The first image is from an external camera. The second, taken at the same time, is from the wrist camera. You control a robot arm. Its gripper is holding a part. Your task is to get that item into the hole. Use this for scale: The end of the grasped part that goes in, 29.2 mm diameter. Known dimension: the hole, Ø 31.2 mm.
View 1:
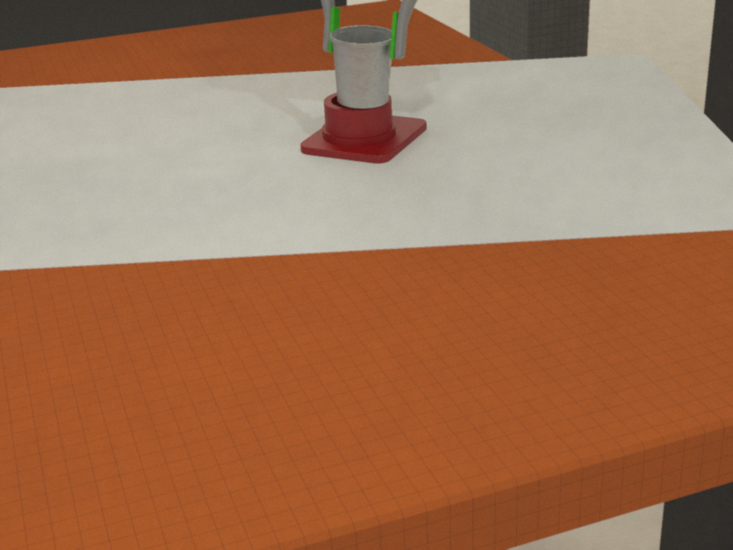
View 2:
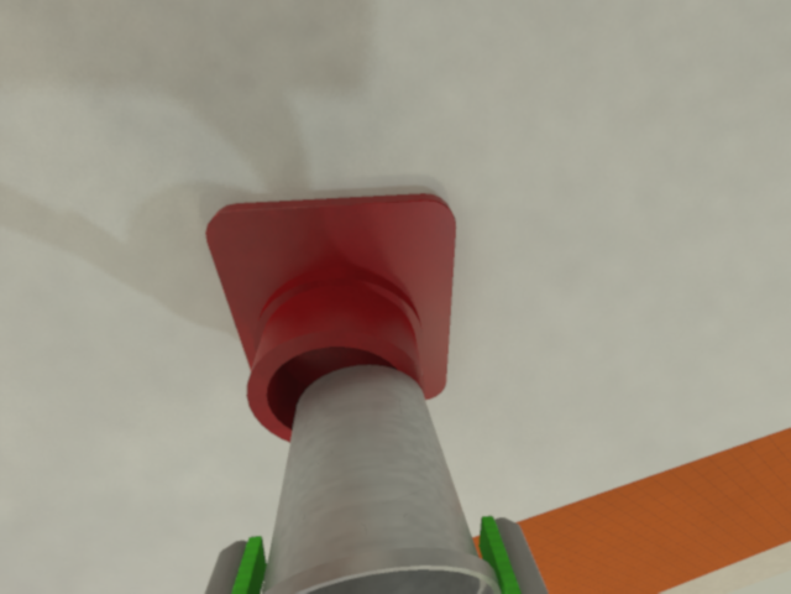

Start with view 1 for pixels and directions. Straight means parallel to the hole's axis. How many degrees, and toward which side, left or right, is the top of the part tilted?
2.7 degrees, right

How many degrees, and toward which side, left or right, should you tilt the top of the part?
2.7 degrees, left

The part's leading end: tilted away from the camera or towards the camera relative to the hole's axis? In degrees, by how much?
1.3° away

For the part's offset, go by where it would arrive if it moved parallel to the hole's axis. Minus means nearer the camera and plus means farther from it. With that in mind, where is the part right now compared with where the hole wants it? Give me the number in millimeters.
-5.4 mm

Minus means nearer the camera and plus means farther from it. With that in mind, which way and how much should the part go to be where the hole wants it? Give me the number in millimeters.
+5.4 mm
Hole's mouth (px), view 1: (357, 99)
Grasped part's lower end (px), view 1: (362, 99)
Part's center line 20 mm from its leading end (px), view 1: (362, 66)
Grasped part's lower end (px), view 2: (362, 411)
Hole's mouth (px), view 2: (338, 398)
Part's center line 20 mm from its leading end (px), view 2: (368, 499)
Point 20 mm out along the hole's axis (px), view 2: (333, 484)
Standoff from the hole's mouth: 0.15 cm
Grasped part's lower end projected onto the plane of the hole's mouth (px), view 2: (362, 406)
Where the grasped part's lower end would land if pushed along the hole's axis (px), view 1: (362, 102)

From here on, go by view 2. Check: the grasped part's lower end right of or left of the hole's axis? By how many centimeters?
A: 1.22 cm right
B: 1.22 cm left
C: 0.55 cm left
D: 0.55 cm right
D
